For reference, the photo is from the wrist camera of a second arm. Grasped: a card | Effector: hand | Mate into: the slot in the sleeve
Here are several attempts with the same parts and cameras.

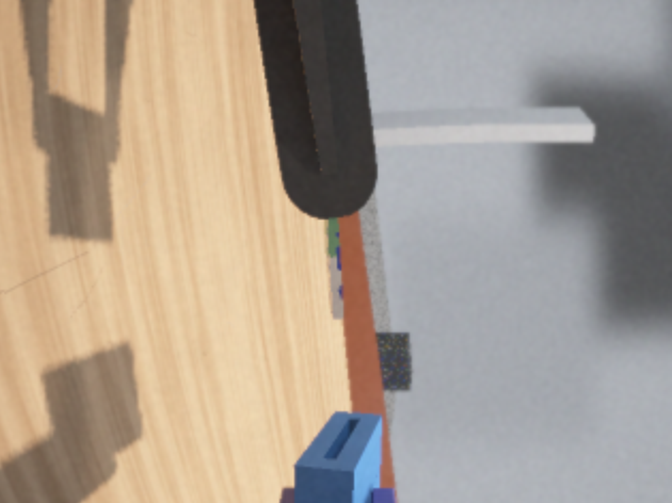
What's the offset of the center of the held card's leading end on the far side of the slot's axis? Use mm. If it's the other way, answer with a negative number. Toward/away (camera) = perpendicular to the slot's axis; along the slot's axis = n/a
+1.3
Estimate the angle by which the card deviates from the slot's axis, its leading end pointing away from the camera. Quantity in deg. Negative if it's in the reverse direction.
-1
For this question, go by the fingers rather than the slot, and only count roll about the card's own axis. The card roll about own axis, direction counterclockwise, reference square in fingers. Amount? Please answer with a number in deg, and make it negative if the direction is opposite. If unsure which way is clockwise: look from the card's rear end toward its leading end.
0
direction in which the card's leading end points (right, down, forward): [0.05, 0.99, 0.14]

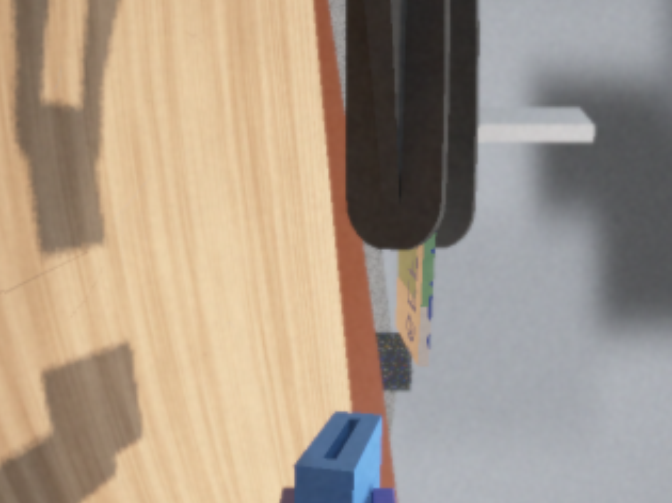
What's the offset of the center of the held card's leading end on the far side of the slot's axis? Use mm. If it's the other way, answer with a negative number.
-2.2
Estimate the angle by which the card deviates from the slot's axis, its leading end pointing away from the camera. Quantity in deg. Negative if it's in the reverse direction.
+9
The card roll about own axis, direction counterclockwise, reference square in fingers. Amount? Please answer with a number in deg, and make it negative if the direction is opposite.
+31
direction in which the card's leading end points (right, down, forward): [-0.01, 0.96, 0.30]
